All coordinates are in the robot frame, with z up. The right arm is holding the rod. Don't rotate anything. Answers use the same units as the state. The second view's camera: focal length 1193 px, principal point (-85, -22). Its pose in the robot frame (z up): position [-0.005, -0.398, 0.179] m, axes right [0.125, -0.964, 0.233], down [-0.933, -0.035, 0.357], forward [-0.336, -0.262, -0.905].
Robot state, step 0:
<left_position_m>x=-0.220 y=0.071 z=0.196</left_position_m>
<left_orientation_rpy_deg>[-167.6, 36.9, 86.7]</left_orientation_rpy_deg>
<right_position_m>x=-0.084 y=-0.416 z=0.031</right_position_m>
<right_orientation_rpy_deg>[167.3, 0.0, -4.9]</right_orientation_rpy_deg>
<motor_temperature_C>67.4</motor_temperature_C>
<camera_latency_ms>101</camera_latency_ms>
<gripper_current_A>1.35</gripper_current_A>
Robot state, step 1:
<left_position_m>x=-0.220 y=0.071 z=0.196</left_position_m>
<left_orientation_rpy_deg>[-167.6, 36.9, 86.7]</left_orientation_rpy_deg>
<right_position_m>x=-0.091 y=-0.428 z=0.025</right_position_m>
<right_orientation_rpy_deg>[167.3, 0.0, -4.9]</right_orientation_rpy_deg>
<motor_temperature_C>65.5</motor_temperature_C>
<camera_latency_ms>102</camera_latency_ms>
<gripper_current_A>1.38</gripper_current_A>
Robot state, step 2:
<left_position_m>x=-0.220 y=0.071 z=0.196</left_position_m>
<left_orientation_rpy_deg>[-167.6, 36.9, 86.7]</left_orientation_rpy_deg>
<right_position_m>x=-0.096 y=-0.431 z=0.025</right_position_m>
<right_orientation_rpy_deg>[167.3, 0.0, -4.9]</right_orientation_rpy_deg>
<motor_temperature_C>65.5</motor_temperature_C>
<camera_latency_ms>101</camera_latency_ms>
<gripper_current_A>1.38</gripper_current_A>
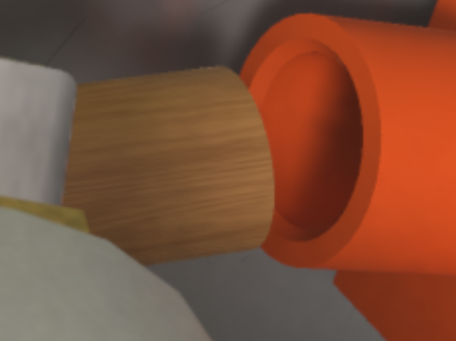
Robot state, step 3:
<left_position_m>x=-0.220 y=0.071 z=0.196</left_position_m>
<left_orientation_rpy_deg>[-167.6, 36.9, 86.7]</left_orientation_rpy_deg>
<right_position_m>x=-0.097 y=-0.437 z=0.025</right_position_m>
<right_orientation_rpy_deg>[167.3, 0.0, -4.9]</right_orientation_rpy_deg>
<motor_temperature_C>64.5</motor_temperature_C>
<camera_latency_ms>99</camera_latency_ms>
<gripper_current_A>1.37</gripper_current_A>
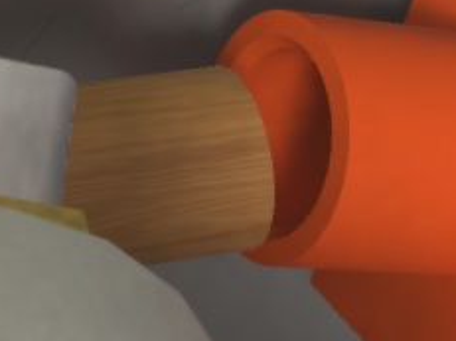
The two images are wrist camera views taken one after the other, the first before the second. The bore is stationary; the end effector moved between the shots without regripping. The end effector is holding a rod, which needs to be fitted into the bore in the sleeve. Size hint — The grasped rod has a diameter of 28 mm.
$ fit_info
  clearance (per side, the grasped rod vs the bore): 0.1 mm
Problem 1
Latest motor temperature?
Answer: 64.5 C
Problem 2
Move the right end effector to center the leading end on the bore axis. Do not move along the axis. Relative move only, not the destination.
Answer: x=0.002 y=0.000 z=-0.005
